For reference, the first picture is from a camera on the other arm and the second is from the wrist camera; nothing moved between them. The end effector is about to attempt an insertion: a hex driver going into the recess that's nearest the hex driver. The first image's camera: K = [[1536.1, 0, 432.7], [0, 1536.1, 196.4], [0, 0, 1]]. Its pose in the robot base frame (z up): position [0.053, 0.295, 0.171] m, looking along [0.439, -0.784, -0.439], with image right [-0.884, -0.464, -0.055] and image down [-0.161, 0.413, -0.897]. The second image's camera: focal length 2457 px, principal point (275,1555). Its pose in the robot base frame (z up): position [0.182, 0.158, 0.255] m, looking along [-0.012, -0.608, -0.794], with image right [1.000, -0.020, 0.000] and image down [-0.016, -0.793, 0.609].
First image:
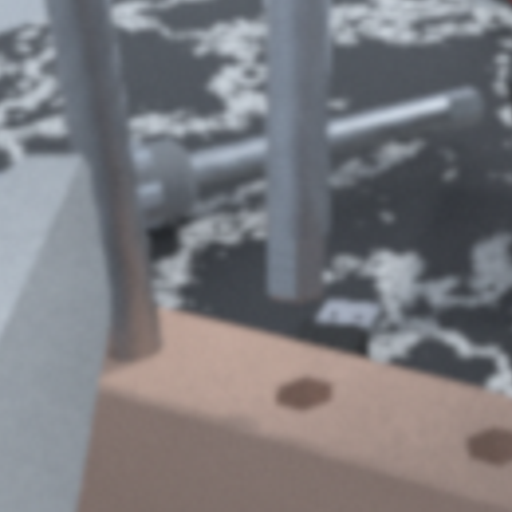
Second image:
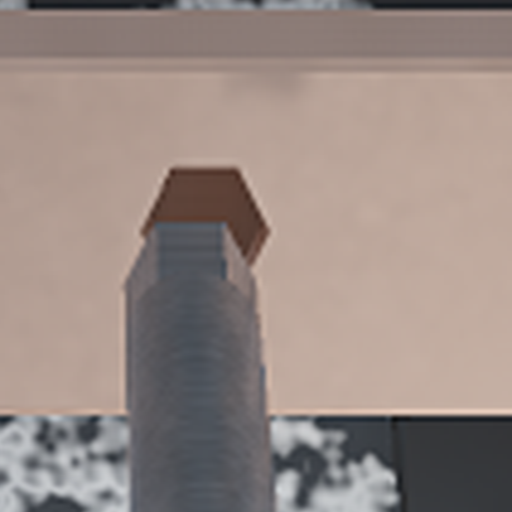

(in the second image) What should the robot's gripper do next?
Swing the hex driver's tail end 3 degrees to the left and 14 degrees toward the top of the picture, pivoting on its leading end. Move the hex driver 0.7 mm to the right. Then push it straight in.
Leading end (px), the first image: (297,293)
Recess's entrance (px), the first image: (304,393)
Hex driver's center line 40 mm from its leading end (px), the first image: (297,38)
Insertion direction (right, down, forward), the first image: [0.05, 0.90, 0.44]
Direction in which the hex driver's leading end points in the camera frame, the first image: [-0.02, 0.98, 0.22]
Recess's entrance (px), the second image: (205,231)
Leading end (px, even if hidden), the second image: (190,277)
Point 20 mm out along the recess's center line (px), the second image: (199,281)
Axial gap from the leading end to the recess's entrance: 18.7 mm
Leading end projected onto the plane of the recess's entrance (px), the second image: (196,232)
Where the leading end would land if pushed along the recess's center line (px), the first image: (308,394)

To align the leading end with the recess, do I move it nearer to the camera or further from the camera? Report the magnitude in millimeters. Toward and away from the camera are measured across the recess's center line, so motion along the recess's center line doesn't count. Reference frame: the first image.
Further, 0.4 mm
